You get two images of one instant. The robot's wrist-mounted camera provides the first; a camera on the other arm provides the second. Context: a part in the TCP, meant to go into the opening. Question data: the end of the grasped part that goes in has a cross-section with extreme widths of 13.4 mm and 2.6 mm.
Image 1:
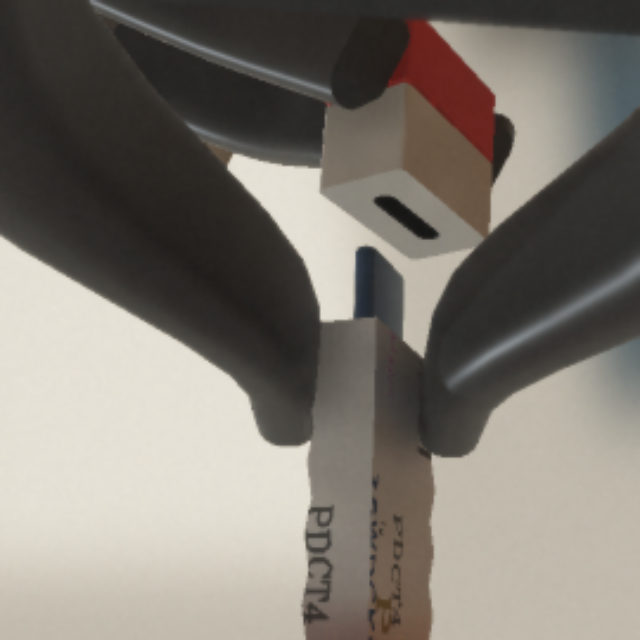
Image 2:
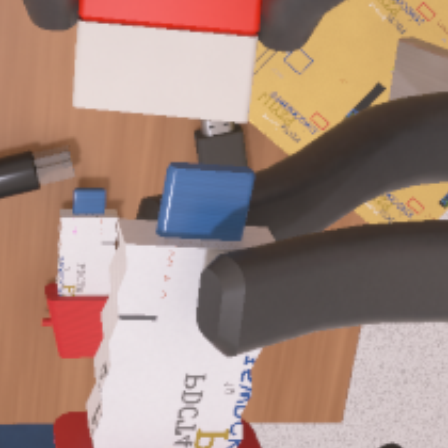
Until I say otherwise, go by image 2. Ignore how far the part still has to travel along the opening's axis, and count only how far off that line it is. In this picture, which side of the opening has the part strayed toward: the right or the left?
It has strayed toward the right.

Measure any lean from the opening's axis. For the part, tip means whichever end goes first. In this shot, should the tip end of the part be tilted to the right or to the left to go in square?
It should be tilted to the left.

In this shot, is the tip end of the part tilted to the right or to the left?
It's tilted to the right.

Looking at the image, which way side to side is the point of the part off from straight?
Right

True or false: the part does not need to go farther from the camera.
True

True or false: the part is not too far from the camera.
False
